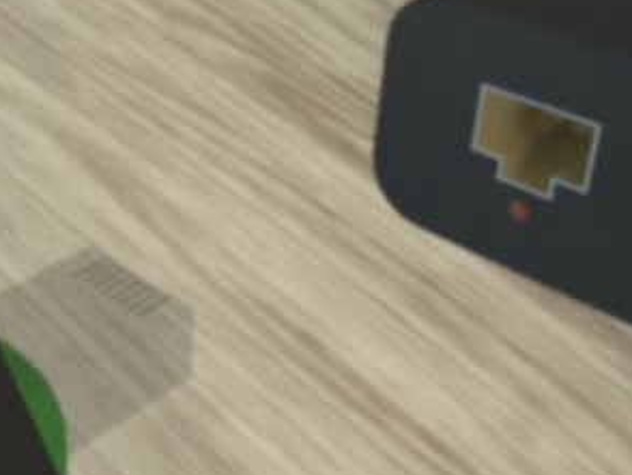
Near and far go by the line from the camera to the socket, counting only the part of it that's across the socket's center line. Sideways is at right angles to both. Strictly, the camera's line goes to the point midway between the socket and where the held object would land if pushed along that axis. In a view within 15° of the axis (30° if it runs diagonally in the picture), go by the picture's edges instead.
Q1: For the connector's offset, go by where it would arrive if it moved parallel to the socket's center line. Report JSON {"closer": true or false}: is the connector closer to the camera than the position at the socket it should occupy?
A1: {"closer": false}
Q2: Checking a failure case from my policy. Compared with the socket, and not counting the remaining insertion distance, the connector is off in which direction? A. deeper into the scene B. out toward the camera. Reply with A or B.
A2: A
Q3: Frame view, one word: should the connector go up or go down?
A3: down
